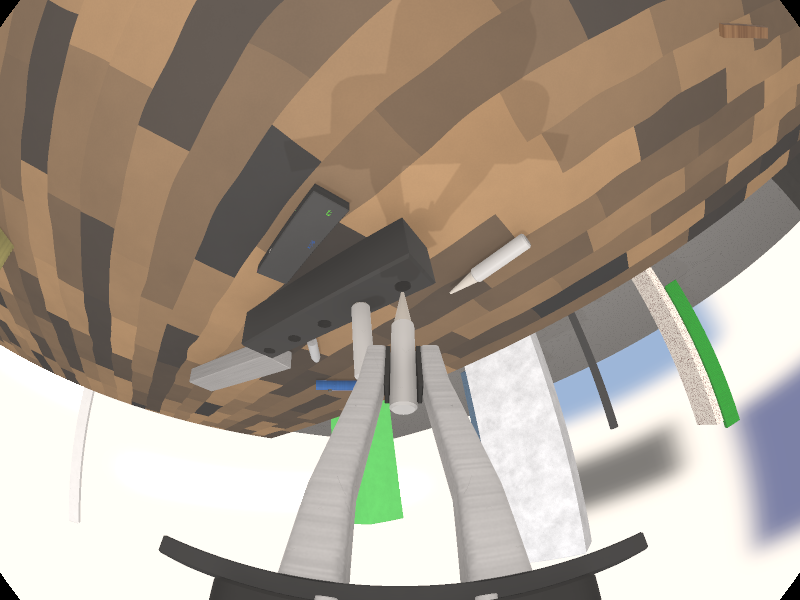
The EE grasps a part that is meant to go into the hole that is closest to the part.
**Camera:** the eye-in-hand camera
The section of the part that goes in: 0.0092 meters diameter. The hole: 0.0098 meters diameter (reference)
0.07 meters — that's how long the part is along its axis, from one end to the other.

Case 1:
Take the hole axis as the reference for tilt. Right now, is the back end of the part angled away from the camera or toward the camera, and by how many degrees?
Toward the camera, 12 degrees

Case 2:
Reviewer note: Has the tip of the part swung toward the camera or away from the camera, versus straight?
The tip has swung 12° away from the camera.

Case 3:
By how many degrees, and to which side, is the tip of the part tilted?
6° to the right

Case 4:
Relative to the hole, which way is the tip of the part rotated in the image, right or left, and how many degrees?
Right, 6 degrees

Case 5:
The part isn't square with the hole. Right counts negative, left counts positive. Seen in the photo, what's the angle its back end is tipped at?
6°
